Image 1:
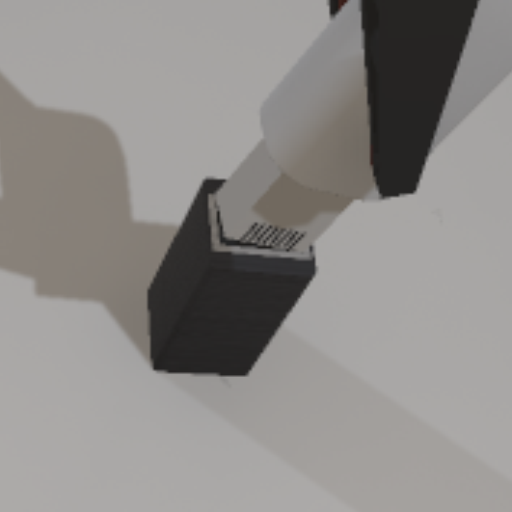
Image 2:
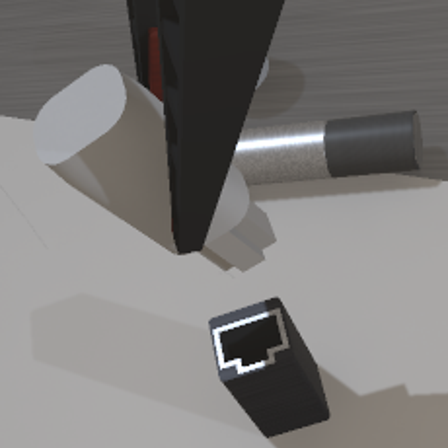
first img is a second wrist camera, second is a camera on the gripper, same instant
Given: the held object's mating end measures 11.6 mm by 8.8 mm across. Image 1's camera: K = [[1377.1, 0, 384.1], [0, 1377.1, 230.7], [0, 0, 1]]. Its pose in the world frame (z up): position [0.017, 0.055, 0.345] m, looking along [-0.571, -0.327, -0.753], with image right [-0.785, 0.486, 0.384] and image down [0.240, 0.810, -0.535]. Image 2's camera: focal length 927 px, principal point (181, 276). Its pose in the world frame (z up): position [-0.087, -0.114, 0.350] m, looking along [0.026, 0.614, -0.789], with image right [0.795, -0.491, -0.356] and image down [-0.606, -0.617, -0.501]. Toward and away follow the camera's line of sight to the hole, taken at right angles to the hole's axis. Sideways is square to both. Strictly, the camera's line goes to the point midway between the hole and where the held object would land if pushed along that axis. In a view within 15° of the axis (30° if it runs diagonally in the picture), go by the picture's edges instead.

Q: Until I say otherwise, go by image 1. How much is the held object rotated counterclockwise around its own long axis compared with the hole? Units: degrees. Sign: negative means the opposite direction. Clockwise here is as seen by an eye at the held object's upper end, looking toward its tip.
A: 4.3
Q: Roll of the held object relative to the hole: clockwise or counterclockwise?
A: Counterclockwise
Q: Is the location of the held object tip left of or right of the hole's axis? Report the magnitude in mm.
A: Left, 0.2 mm
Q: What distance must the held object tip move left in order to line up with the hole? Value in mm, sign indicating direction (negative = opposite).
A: -0.2
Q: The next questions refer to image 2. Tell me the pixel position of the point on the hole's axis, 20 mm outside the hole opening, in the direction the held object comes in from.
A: (217, 288)
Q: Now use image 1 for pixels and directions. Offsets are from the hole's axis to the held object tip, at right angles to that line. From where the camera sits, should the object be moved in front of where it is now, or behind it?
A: behind
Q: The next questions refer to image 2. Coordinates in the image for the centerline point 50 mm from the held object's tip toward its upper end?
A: (79, 115)
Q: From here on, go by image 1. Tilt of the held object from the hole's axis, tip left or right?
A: Left
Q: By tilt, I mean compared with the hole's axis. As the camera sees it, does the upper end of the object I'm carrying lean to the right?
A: Yes
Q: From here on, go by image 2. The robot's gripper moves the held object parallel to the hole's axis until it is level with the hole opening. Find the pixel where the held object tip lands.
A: (270, 284)
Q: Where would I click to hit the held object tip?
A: (246, 243)
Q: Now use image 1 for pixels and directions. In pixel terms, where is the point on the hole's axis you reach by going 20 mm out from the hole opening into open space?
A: (309, 142)
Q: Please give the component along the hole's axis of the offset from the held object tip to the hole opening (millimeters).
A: 15.9 mm
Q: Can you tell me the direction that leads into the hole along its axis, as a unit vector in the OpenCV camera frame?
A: [-0.38, 0.53, 0.75]
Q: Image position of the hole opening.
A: (259, 227)
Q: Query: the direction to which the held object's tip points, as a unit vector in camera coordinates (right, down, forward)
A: [-0.57, 0.57, 0.60]
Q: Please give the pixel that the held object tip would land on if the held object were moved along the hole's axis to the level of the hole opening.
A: (221, 289)
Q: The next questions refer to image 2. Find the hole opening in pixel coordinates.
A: (250, 338)
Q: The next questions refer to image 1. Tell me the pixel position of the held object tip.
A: (259, 224)
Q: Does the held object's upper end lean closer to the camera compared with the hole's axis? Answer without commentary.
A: No
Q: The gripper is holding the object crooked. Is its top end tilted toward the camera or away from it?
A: away
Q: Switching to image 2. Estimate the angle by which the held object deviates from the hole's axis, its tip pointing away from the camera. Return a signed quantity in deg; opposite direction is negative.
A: 1.0
